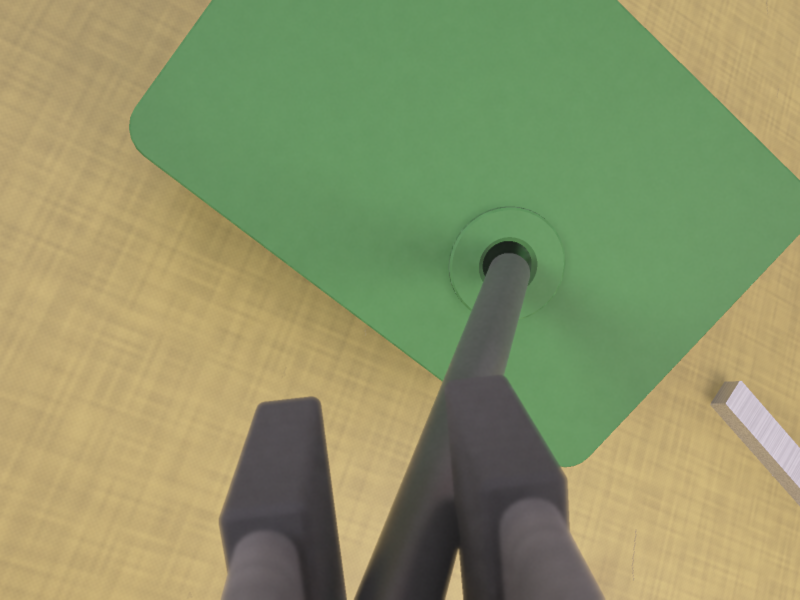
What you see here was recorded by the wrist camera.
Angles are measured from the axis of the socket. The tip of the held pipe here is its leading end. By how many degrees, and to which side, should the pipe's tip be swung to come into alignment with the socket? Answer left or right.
19 degrees, left
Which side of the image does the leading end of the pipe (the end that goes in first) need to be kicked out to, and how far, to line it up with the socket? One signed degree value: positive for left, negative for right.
19°
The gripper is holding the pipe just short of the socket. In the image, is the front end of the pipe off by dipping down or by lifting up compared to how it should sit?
up
